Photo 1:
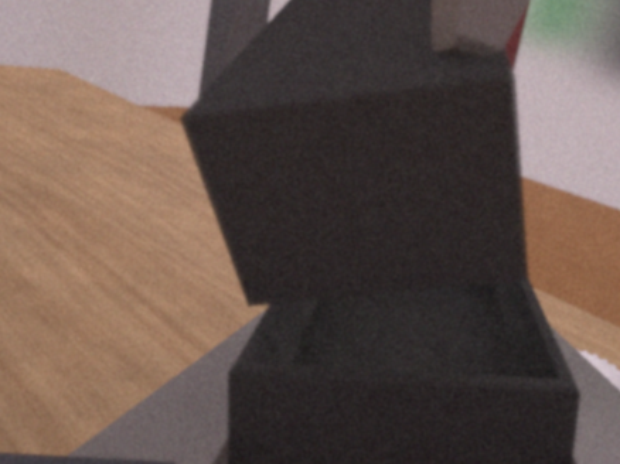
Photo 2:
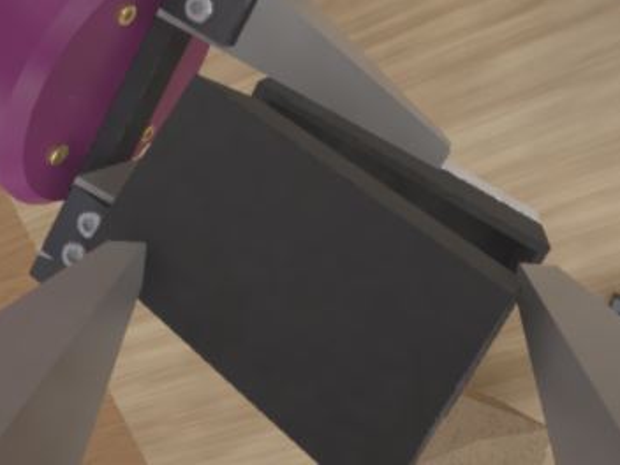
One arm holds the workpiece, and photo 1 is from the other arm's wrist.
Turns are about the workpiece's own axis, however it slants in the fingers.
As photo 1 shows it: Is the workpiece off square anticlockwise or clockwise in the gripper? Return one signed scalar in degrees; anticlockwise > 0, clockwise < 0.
-31
